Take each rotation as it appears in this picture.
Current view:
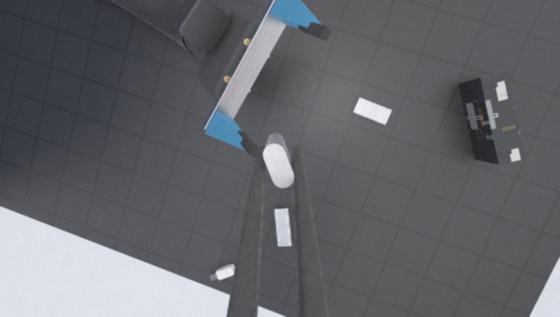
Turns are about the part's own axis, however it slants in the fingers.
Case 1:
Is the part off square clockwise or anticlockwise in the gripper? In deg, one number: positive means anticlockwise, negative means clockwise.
21

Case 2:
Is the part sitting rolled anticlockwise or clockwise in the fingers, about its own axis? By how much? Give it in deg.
21 deg anticlockwise
